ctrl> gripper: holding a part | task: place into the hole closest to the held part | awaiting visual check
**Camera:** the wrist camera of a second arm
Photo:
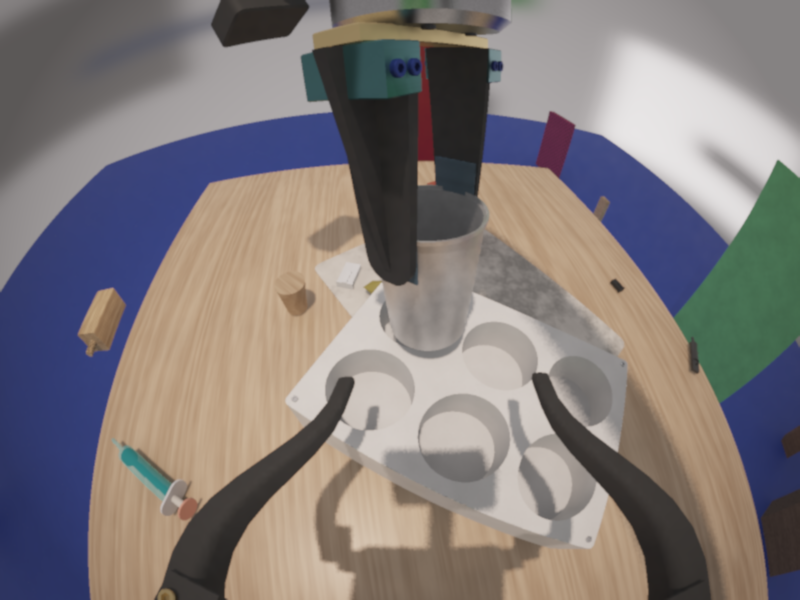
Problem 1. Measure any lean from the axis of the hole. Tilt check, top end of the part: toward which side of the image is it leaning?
Left
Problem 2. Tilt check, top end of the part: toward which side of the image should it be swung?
Right
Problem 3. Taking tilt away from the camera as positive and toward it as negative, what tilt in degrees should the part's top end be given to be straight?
-4°
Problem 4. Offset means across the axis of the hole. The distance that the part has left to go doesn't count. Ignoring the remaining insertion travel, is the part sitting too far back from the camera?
No.
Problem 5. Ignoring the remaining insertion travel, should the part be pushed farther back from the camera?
Yes.
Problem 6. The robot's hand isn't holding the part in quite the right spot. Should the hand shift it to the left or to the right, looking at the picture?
It should shift it to the left.
